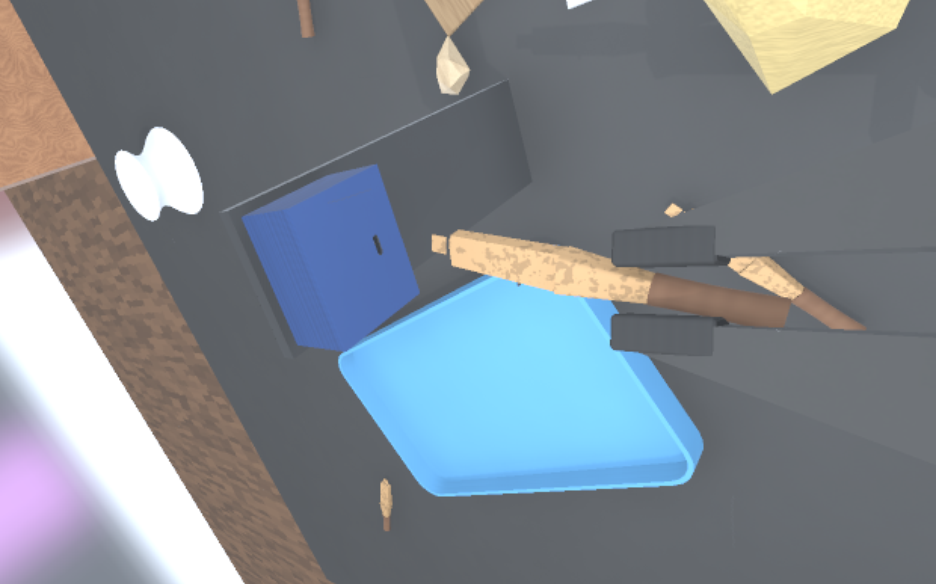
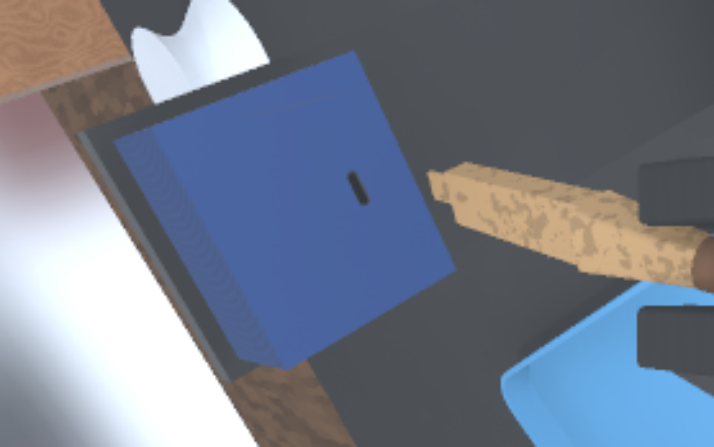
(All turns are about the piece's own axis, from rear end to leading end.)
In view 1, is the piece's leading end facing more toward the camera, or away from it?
away

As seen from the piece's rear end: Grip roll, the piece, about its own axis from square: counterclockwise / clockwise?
counterclockwise

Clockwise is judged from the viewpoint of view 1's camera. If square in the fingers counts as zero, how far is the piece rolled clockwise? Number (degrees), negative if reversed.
-27
